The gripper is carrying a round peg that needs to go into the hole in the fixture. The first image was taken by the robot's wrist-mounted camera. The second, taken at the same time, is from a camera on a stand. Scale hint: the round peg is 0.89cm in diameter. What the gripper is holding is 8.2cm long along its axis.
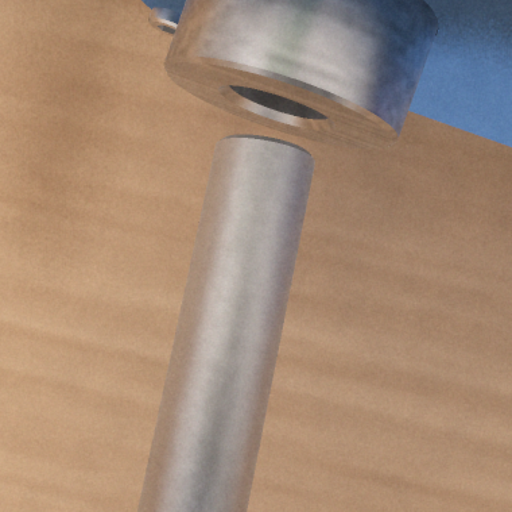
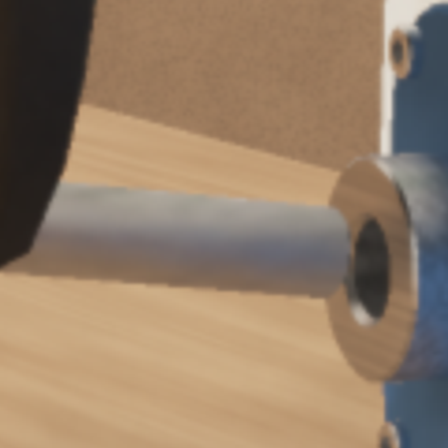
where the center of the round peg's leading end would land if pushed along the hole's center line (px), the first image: (281, 106)
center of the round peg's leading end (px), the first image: (265, 149)
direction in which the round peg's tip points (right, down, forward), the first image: [0.22, -0.97, 0.12]
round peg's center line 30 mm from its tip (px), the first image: (195, 491)
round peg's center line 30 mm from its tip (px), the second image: (55, 229)
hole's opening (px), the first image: (276, 108)
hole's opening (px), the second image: (366, 269)
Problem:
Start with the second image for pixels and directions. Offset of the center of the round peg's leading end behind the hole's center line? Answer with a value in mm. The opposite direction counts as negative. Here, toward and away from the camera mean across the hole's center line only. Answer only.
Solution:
0
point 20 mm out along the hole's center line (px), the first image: (202, 315)
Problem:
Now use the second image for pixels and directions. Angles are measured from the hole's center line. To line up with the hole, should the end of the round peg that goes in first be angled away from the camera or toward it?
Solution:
toward
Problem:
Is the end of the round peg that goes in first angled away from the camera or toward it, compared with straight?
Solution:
away
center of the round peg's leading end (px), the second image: (329, 252)
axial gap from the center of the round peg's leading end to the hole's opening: 4 mm
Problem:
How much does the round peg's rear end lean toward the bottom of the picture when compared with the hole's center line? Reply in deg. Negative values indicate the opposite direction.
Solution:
-6.4
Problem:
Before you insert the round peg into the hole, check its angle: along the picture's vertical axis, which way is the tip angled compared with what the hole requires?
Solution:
Down
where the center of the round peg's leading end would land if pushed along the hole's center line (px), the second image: (367, 251)
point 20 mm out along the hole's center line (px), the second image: (174, 278)
